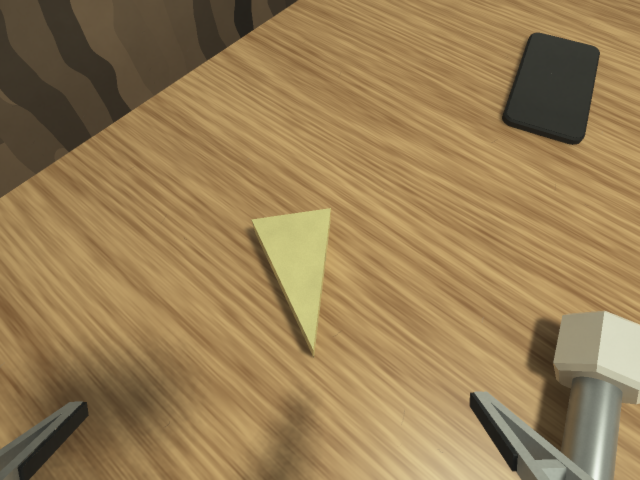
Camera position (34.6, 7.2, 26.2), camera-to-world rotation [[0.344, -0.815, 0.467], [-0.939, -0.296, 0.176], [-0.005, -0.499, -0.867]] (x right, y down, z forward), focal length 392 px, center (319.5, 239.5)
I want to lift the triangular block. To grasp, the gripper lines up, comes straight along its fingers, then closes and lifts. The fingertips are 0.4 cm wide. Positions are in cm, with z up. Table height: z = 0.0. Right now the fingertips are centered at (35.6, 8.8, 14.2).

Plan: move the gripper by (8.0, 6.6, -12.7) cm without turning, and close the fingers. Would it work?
Yes

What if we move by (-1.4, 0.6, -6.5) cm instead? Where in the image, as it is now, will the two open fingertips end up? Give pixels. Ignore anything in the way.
(136, 457) and (399, 450)

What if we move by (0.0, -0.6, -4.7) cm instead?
(164, 428) and (445, 421)
